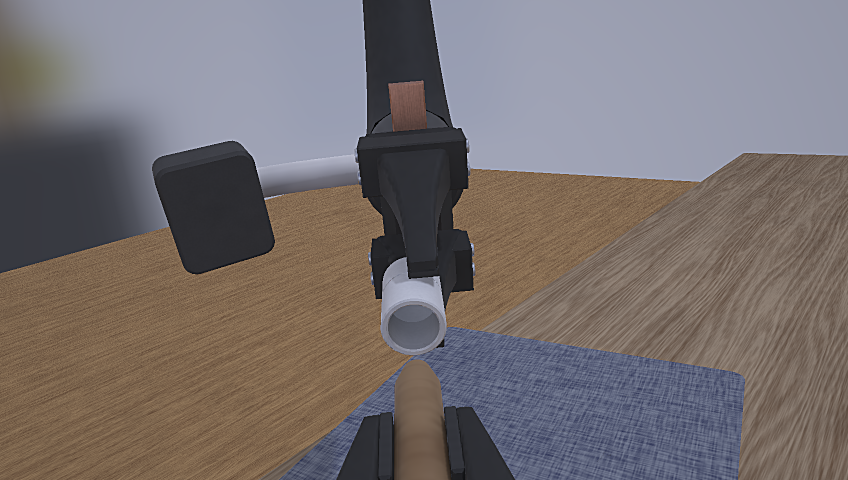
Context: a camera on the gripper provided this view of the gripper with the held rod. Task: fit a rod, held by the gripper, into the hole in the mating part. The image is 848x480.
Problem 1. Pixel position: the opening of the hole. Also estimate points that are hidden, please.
(413, 328)
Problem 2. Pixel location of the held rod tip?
(416, 371)
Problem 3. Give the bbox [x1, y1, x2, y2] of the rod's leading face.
[402, 359, 430, 383]
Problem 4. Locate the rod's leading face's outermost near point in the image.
(416, 359)
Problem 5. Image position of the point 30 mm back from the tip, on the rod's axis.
(422, 469)
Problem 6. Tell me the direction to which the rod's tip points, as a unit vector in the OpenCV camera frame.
[-0.04, -0.38, 0.93]
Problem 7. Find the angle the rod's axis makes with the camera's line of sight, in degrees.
35 degrees
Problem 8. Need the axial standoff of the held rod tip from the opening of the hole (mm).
8 mm
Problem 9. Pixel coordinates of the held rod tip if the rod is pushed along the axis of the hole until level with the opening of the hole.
(415, 352)
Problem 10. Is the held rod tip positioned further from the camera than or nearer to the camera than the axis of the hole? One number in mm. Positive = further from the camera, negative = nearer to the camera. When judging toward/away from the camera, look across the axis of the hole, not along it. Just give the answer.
+7
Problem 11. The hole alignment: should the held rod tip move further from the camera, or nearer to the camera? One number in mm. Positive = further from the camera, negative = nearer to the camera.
-7
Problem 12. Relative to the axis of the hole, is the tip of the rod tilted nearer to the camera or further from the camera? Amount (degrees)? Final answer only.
Further, 1 degree
